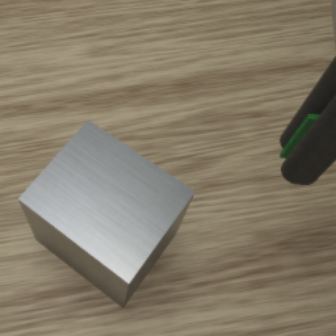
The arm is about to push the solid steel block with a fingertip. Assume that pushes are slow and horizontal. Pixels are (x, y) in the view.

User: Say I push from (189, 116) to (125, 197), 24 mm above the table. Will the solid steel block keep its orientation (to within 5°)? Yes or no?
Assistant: Yes
